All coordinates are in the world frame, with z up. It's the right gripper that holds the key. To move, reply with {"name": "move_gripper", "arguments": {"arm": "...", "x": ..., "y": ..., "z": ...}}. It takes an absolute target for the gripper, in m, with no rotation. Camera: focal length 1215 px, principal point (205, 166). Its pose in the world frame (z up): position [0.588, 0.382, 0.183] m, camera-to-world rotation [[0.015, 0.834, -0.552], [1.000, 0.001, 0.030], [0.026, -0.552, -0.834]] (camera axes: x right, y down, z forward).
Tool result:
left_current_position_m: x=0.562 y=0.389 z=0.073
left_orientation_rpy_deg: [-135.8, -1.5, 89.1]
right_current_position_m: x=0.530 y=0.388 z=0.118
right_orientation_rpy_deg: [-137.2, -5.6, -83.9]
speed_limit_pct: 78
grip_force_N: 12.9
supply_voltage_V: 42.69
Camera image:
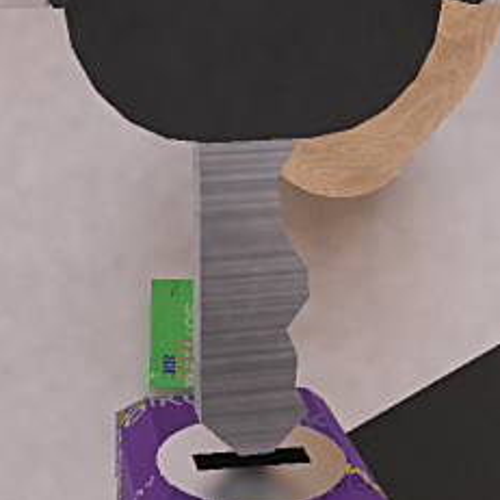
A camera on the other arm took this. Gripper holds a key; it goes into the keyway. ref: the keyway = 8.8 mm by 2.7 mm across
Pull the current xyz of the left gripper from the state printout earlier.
x=0.562 y=0.389 z=0.073

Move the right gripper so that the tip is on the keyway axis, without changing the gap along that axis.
{"name": "move_gripper", "arguments": {"arm": "right", "x": 0.530, "y": 0.388, "z": 0.118}}
